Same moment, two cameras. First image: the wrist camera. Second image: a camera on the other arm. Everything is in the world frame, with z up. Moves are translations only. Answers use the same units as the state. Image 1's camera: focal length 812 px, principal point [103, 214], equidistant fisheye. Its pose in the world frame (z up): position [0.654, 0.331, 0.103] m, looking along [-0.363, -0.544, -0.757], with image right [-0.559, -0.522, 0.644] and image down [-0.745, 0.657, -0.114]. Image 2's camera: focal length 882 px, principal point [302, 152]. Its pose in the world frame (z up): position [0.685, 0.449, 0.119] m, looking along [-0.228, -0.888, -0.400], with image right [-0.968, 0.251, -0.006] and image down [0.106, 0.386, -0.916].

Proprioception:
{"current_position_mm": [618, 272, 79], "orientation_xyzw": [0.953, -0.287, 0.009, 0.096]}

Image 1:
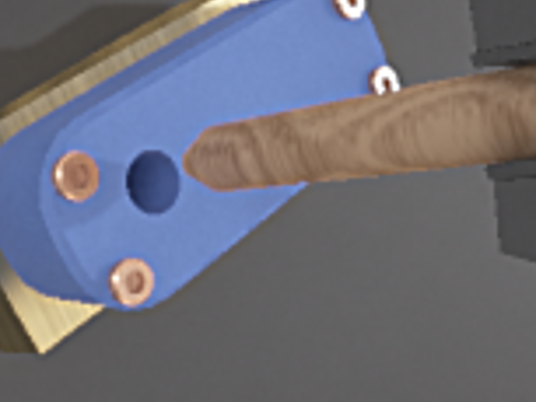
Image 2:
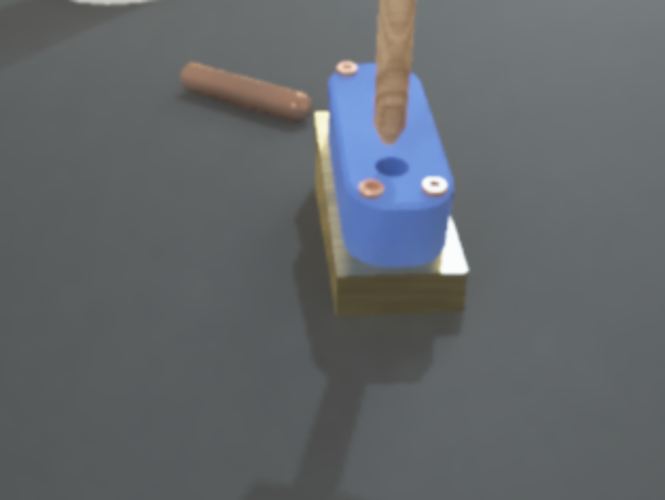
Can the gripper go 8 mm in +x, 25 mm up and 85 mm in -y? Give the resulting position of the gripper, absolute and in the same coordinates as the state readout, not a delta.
[626, 187, 104]

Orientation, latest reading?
[0.953, -0.287, 0.009, 0.096]
